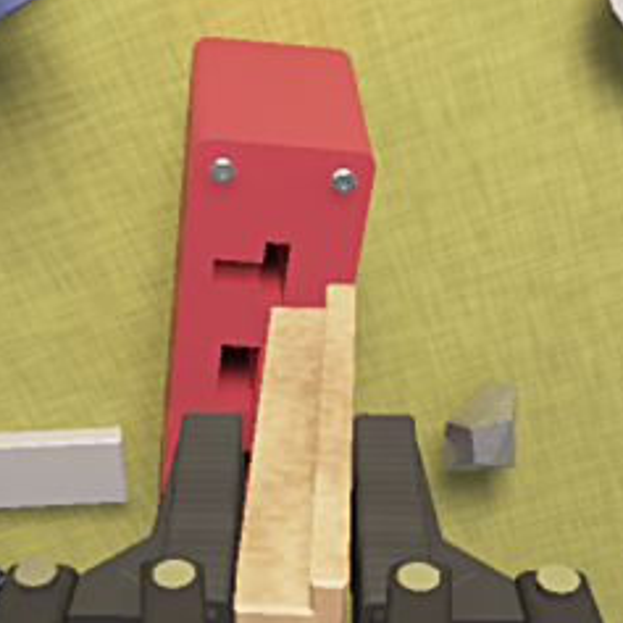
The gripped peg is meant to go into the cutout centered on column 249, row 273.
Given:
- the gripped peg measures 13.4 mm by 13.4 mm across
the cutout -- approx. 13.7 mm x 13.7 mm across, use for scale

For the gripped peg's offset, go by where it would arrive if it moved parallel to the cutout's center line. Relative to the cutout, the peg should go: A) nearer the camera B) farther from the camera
B
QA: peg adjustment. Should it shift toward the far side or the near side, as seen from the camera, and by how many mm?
Far side, 7 mm
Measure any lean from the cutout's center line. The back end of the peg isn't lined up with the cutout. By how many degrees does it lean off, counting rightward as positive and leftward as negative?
-6°
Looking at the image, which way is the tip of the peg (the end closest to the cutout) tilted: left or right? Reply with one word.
right
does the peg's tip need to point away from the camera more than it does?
no
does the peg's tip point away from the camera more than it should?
yes
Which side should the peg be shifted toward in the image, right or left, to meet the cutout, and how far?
Left, 10 mm
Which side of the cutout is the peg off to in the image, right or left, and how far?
Right, 10 mm
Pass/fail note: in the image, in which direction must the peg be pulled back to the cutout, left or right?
Left
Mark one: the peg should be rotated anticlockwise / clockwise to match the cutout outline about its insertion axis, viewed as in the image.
clockwise
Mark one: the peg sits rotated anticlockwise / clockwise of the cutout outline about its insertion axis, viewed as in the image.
anticlockwise
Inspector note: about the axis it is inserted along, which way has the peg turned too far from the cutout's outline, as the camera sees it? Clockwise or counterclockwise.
counterclockwise
